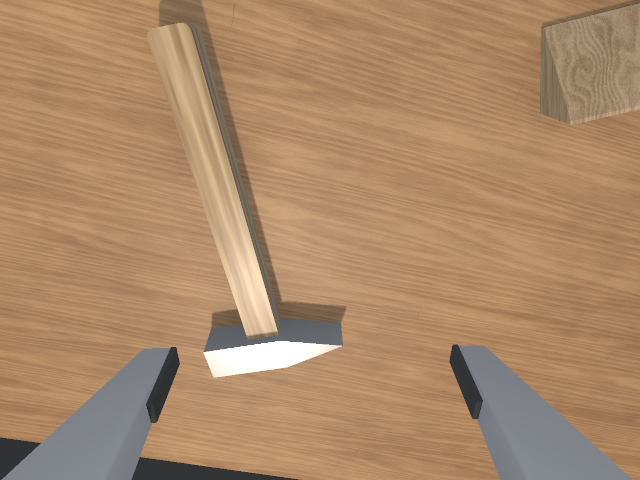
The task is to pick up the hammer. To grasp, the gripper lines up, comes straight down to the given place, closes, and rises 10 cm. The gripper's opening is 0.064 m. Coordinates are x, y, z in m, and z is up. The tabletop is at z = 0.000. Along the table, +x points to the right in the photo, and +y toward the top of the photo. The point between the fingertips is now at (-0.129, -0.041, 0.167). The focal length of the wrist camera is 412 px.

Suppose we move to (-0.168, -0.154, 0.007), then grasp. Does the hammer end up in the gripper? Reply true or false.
true

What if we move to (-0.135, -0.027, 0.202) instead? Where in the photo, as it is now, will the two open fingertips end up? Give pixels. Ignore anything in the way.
(46, 452) and (490, 446)

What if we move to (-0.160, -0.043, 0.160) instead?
(63, 342) and (318, 340)
